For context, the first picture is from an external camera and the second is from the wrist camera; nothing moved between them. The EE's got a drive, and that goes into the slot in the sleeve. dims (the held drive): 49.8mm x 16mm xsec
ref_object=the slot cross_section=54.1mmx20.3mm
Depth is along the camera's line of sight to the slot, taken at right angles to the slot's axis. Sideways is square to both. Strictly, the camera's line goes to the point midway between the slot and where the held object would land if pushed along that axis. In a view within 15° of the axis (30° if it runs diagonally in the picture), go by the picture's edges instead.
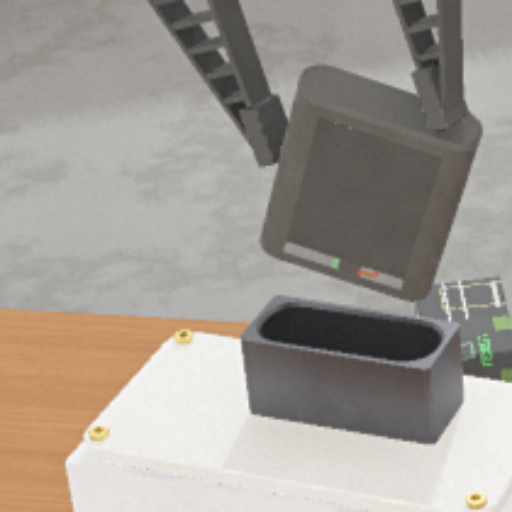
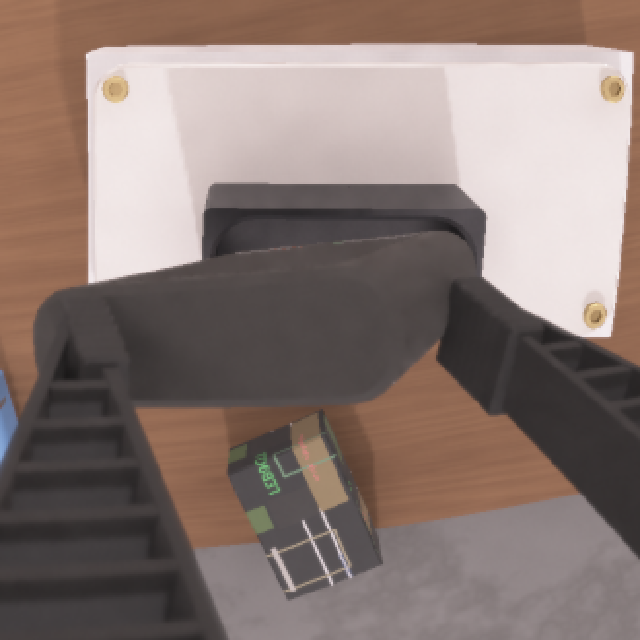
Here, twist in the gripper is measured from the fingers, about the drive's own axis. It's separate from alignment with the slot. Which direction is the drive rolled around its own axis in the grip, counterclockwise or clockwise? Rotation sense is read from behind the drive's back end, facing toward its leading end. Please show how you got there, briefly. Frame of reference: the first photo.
Across its leading end, its midline runs from (265, 236) to (426, 289)
Square in the fingers, that would run from (269, 229) to (423, 296)
So it's rolled about 7° counterclockwise
Answer: Counterclockwise
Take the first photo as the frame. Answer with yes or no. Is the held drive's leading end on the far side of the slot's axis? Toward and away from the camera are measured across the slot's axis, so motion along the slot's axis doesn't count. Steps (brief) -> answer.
The first photo: leading end at (346, 262), slot at (349, 331)
The second photo: leading end at (340, 286), slot at (344, 270)
Let g be the gap along the axis, d the offset away from the first photo's camera, and s the offset to the right in the first photo
s ≈ 1.0 mm
In the first photo it looks 19.1 mm out along the axis: 0.85 g + 0.53 d = 19.1
In the second photo it looks 2.5 mm out along the axis: 0.29 g + 0.95 d + 0.1 s = 2.5
Solving: g = 25.8 mm, d = -5.4 mm
Answer: No
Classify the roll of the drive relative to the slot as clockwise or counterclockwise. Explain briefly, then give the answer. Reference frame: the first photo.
Across its leading end, its midline runs from (265, 236) to (426, 289)
Matched to the slot, that would run from (270, 227) to (422, 298)
So it's rolled about 10° counterclockwise
Answer: Counterclockwise
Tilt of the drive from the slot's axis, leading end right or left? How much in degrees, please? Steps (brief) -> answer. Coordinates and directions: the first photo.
Leading end at (346, 262)
50 mm back along its center line: (382, 137)
If it were straight, that would be at (329, 103)
The difference has a component of 47.9 px right
At about 3.76 px/mm, that's 47.9 / 3.76 = 12.7 mm
Its back end leans asin(12.7 / 50) = 15° that way, so its leading end points left
Answer: Left, 15°
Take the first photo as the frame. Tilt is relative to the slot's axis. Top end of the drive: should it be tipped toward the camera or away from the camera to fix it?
away
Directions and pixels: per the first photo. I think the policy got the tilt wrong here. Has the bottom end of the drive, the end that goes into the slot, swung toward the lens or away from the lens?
away
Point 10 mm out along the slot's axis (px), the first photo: (346, 301)
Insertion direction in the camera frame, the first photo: [0.03, 0.87, 0.50]
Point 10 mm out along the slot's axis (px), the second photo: (349, 284)
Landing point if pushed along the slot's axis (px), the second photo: (329, 249)
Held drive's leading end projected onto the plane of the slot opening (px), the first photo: (354, 340)
